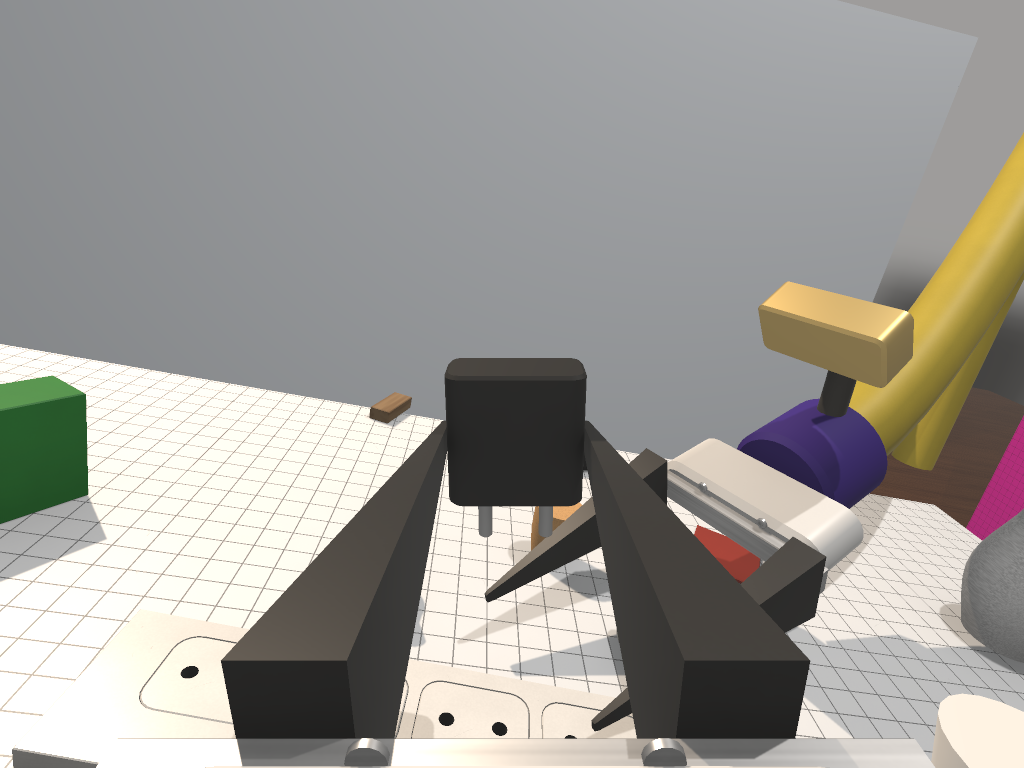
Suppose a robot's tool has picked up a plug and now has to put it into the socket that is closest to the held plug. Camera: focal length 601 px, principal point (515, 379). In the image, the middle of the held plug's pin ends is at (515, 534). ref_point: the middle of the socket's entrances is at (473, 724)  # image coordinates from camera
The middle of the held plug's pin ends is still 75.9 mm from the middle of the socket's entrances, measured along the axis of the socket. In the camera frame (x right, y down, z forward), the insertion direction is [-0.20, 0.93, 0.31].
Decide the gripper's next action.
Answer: Swing the plug's top 12° to the right, pivoting on its bottom. Move the plug 1 mm to the right and 4 mm toward the viewer. Then slide it straight in.
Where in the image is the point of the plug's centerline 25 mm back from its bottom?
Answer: (515, 463)
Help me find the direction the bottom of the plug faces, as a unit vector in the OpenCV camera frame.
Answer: [0.00, 0.95, 0.32]
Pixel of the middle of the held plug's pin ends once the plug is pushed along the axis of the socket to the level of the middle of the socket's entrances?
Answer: (472, 714)
